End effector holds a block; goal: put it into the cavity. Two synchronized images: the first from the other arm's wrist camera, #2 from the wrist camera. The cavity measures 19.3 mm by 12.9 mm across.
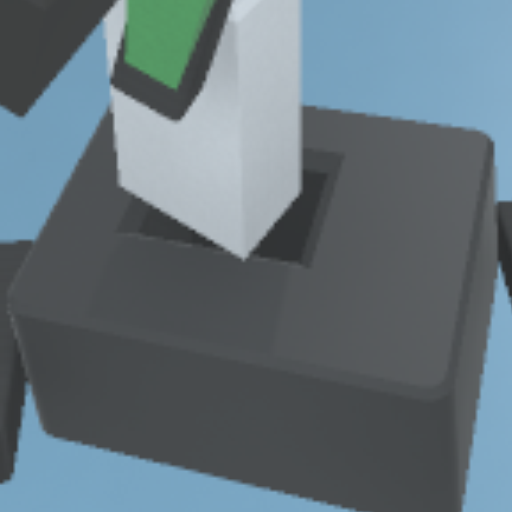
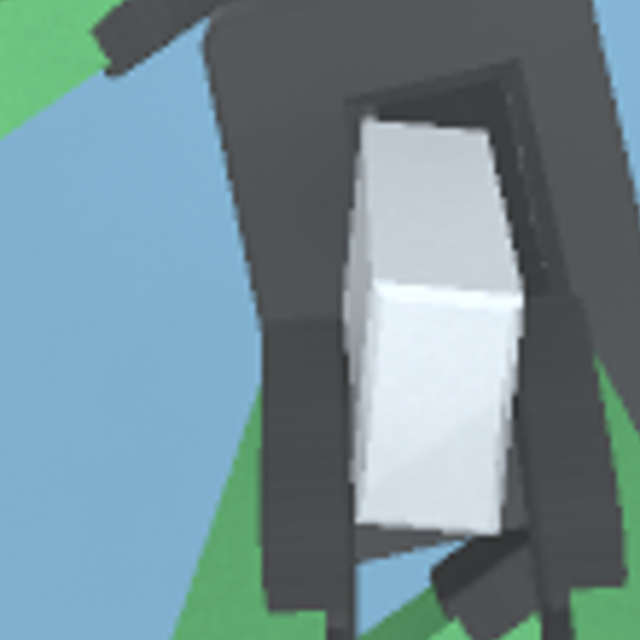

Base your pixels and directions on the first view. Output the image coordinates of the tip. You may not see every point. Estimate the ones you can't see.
(210, 193)
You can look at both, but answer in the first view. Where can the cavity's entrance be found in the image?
(232, 192)
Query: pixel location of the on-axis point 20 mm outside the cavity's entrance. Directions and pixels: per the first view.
(212, 60)
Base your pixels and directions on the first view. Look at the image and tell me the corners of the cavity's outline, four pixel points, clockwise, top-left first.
(174, 138), (327, 162), (298, 253), (134, 223)
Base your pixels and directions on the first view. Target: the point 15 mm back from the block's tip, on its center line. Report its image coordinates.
(205, 94)
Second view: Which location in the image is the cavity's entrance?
(458, 206)
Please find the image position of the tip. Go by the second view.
(414, 220)
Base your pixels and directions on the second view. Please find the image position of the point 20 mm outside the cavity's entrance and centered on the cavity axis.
(469, 285)
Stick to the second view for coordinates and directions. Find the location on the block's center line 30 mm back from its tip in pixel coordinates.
(432, 387)
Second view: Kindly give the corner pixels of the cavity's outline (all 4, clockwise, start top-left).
(364, 113), (505, 82), (553, 299), (411, 331)
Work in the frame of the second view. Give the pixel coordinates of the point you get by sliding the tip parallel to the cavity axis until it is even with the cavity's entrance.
(412, 206)
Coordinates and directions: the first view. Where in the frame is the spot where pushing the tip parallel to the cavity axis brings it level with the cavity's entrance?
(214, 218)
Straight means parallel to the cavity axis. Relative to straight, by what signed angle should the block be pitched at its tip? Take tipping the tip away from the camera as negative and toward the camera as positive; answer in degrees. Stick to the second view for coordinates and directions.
-5°
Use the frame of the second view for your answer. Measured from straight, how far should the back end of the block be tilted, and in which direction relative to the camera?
5°, toward the camera
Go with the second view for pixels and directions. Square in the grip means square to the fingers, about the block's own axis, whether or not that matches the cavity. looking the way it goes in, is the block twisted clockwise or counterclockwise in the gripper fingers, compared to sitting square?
clockwise
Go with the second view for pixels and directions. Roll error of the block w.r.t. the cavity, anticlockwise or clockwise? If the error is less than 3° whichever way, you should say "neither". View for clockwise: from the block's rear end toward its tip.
clockwise
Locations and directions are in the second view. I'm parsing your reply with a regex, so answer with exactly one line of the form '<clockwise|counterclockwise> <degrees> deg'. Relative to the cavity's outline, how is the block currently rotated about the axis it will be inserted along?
clockwise 18 deg
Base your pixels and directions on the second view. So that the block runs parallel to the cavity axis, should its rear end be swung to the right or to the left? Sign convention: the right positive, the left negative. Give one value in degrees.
-1
